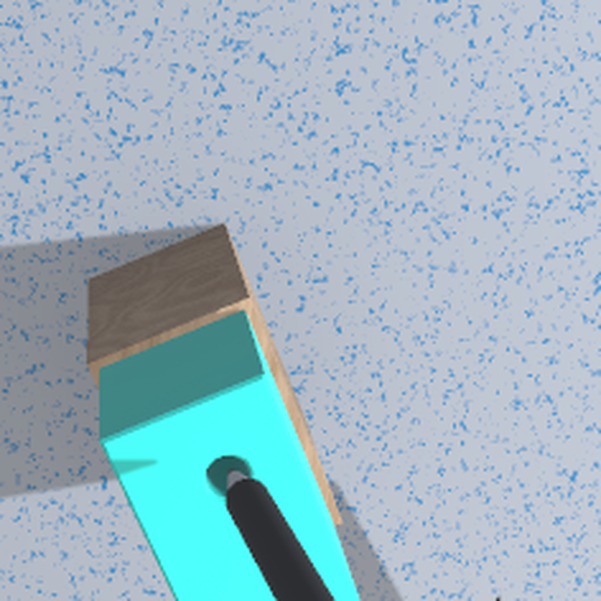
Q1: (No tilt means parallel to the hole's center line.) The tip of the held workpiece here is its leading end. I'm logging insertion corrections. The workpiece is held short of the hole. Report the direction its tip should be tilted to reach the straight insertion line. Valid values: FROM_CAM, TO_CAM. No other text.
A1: FROM_CAM
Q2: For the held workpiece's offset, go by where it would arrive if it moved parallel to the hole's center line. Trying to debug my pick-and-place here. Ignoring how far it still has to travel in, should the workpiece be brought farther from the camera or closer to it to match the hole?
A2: Farther
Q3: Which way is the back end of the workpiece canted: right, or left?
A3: It's canted right.
